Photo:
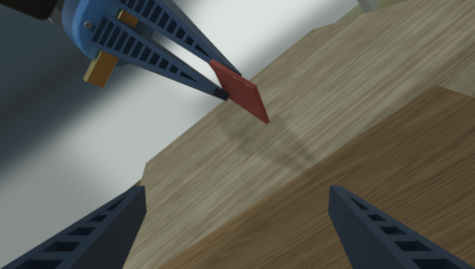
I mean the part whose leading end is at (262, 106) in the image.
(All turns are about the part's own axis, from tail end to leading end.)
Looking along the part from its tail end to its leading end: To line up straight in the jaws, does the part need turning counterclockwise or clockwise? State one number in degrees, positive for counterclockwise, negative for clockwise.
-27
